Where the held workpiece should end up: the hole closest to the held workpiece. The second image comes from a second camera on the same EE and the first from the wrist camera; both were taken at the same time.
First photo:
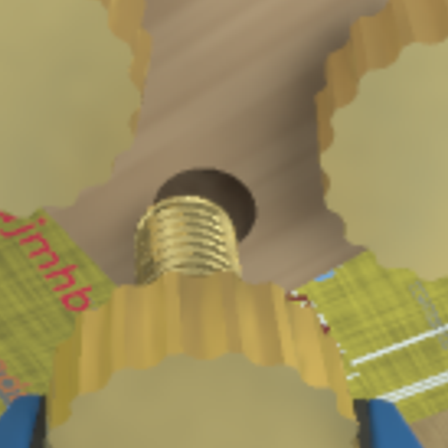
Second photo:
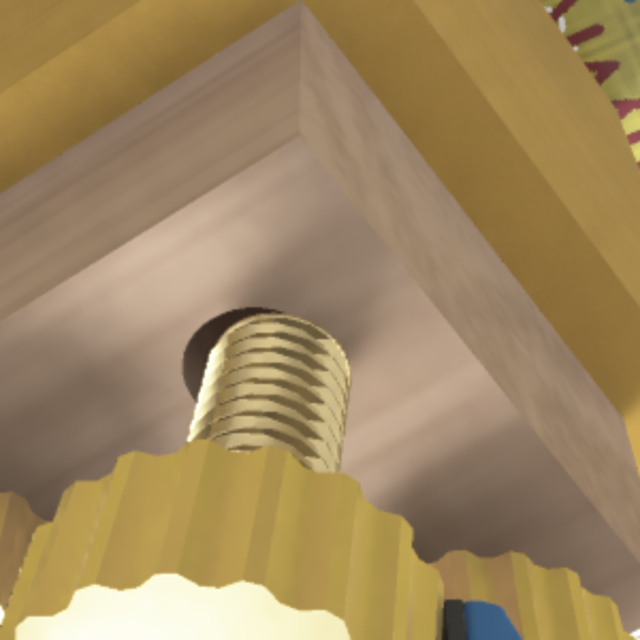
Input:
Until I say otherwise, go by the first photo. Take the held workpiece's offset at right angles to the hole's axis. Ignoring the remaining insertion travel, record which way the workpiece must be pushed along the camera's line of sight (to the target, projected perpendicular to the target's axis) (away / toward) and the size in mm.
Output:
Toward, 2.6 mm
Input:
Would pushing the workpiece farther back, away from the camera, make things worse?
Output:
Yes
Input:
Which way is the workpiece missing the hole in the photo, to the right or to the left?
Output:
It's missing it to the left.
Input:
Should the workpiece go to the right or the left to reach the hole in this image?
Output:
The right
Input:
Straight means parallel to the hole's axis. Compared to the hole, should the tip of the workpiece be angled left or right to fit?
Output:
Right.
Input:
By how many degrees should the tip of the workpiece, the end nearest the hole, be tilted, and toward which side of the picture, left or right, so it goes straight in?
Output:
6° to the right
